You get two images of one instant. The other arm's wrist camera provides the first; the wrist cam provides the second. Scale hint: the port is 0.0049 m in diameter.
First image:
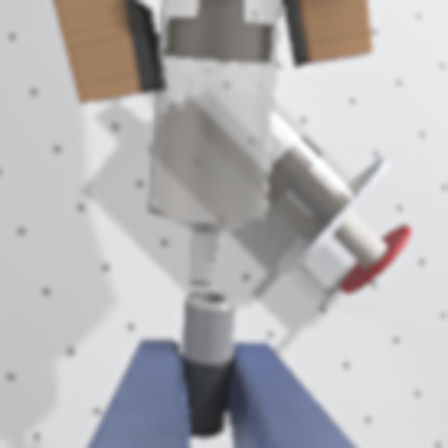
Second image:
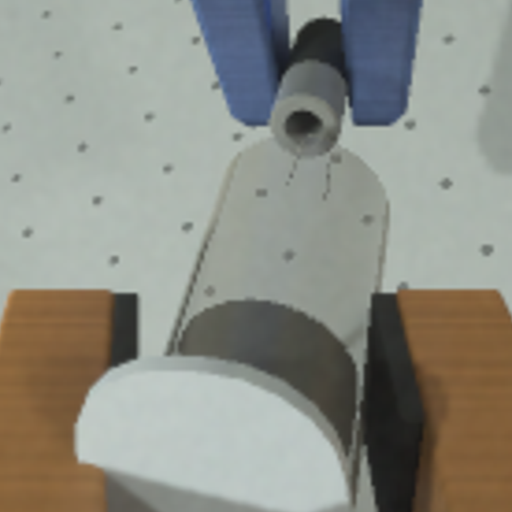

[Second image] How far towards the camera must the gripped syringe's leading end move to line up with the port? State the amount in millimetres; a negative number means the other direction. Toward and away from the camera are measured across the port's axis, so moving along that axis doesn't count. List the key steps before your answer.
The second image: tip at x=317, y=145, port at x=304, y=128
The first image: tip at x=200, y=283, port at x=210, y=298
Let g be the gap along the axis, d the offset away from the second image's camera, and s the offset to the right in the second image
s ≈ 2.0 mm
In the second image it looks 1.6 mm out along the axis: 0.5 g + 0.87 d - 0.01 s = 1.6
In the first image it looks 2.2 mm out along the axis: 0.94 g + 0.33 d + 0.07 s = 2.2
Solving: g = 1.9 mm, d = 0.8 mm
=> +0.8
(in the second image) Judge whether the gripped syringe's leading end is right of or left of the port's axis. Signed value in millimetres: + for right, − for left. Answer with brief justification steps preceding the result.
Tip at x=317, y=145, port at x=304, y=128
Gap along the axis ≈ 2.0 mm
Pushed straight in, it lands at x=319, y=137
Its miss has a component of 16.7 px right
Scale that way ≈ 8.41 px/mm
Offset = 16.7 / 8.41 = 2.0 mm
=> +2.0
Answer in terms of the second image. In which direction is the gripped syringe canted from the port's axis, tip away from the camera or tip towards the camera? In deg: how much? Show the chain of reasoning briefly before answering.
If it were straight, the gripped syringe would be seen about 31° from end-on
It's seen about 36° from end-on
Its tail end leans 36 - 31 = 5° away from the camera, so its tip points towards the camera
=> 5 degrees towards
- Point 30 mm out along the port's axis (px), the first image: x=223, y=113
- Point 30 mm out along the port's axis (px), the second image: x=264, y=278
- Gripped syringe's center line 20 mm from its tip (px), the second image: x=292, y=256
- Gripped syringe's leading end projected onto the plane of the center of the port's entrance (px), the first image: x=199, y=295
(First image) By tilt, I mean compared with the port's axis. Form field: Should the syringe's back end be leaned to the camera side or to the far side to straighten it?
The back end should be leaned 5° to the camera side.
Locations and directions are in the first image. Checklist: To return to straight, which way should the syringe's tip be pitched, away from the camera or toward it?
The tip should be pitched 5° away from the camera.
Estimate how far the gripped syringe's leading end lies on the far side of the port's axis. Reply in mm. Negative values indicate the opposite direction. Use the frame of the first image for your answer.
+1.1
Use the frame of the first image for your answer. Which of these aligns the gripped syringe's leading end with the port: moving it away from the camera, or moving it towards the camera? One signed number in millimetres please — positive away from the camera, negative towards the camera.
-1.1
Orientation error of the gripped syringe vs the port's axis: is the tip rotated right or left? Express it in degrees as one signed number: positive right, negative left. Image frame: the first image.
-1
